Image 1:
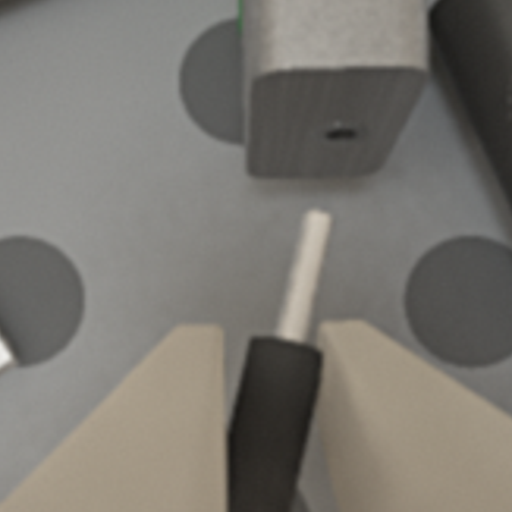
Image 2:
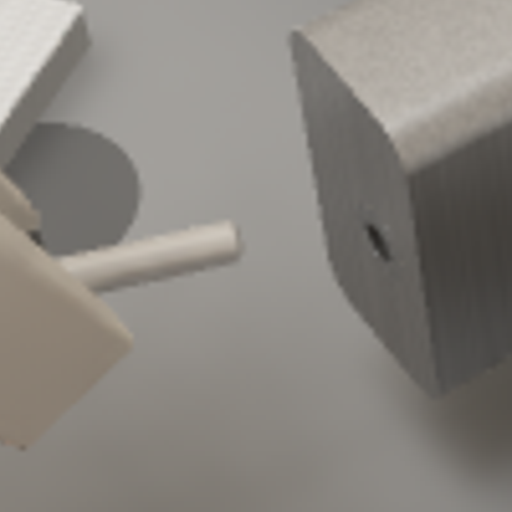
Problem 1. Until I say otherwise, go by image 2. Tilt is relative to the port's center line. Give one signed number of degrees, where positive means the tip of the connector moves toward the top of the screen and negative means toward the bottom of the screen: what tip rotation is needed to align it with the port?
15.1
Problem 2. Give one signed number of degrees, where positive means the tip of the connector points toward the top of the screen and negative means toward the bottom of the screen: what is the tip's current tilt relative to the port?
-15.1
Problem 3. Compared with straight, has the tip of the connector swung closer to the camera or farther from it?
closer
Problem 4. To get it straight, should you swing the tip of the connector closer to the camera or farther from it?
farther
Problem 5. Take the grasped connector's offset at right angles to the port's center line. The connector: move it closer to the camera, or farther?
Farther
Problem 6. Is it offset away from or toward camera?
Toward
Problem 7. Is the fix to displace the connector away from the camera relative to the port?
Yes
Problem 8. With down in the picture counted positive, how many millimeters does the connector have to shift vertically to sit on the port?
6.3 mm
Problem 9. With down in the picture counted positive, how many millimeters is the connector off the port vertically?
-6.3 mm
